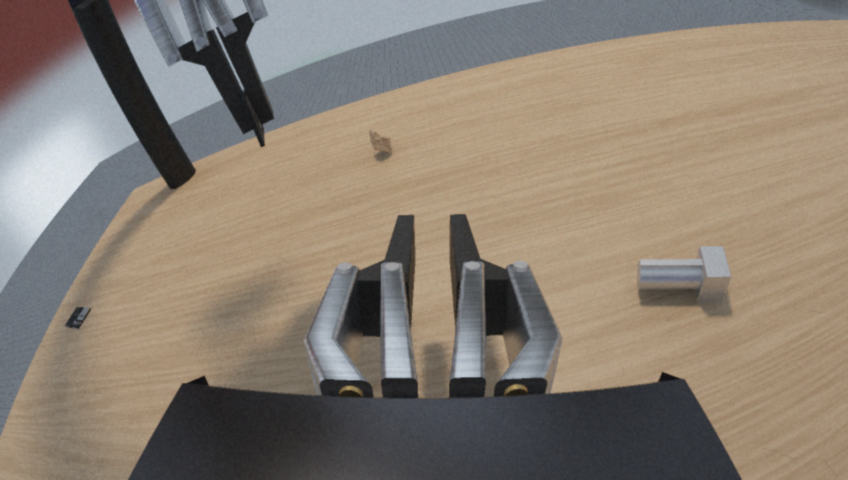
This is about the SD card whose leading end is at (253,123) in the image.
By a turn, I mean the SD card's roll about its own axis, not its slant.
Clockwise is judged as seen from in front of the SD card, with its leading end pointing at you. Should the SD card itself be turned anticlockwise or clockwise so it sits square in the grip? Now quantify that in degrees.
anticlockwise, 4°
